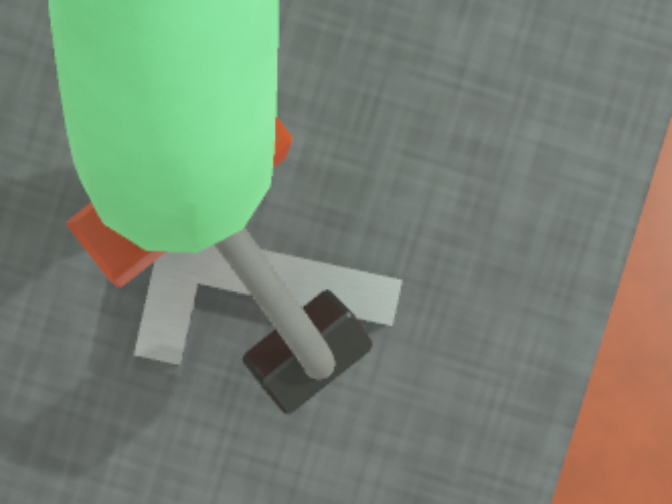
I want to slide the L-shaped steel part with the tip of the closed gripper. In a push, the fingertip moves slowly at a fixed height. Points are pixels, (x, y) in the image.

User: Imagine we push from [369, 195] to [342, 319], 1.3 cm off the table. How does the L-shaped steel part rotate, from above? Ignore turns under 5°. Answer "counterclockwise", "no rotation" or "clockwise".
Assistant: clockwise
